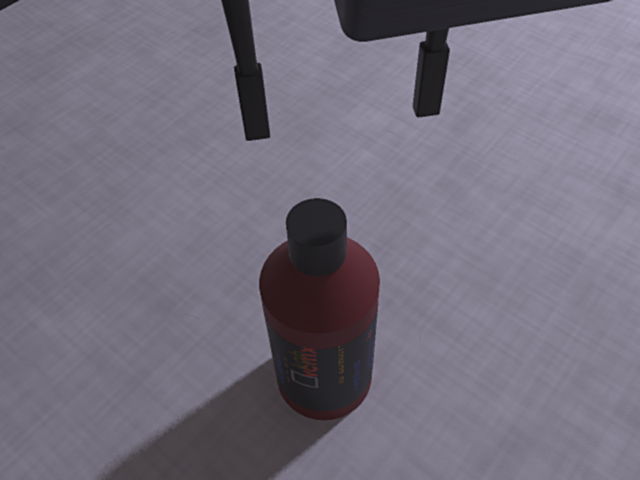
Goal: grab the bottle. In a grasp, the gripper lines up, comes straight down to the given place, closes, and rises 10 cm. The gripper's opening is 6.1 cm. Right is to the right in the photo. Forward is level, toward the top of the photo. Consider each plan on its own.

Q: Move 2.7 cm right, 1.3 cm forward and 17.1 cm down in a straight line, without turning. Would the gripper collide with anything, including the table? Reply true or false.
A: true

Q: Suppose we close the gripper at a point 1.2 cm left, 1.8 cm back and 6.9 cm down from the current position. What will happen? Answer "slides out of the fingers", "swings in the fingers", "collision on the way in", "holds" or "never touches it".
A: holds

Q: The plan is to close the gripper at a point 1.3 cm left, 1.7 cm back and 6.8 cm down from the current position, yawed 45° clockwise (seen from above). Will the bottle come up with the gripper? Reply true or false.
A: true
